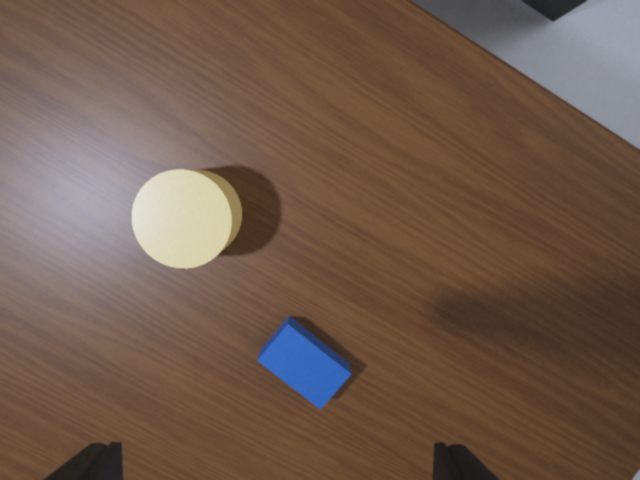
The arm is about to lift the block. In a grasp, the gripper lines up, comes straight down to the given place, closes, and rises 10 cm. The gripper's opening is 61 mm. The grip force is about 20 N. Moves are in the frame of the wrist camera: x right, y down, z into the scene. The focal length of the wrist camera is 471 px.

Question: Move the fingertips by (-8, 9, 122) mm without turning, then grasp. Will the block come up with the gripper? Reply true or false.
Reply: true
